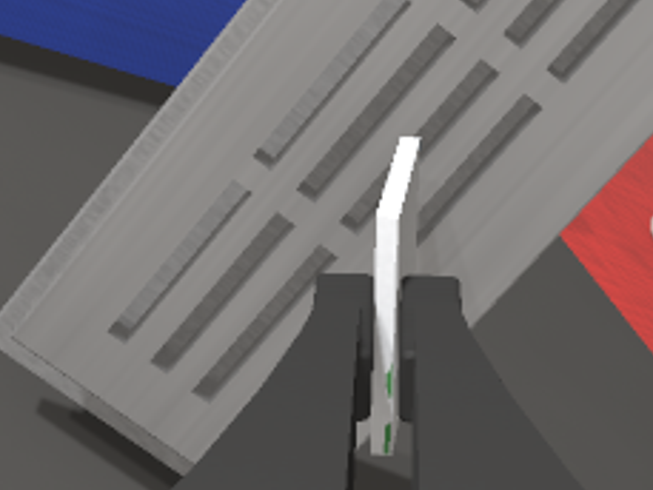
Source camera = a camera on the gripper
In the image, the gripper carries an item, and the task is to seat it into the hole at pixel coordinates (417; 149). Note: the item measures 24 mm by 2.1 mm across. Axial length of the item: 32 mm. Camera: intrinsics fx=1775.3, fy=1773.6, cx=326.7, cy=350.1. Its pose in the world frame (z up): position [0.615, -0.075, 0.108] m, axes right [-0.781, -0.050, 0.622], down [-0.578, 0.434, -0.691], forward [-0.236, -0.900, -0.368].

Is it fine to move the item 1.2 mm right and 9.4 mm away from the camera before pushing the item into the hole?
Not yet. That move goes the wrong way. Swing the item's back end 4 degrees right and 6 degrees away from the camera, pivoting on its leading end. Twist it 38 degrees clockwise, as seen from its back end. Move the item 1.2 mm right and 9.4 mm towards the camera. Then slide it straight in.
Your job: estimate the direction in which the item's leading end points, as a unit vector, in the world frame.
[-0.11, -0.99, -0.04]
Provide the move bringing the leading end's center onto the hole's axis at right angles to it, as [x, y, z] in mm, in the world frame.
[5.1, 0.1, 7.9]
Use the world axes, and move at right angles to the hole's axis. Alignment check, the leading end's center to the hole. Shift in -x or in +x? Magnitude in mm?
+x, 5.1 mm
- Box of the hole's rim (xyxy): [338, 58, 500, 236]
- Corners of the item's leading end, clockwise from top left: (401, 136), (420, 137), (413, 345), (394, 344)
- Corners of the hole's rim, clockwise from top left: (481, 58), (500, 73), (357, 236), (338, 222)
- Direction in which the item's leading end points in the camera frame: [0.11, -0.34, 0.94]
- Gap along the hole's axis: 4.5 mm
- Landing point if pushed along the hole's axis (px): (407, 227)
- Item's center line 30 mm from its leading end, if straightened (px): (406, 364)
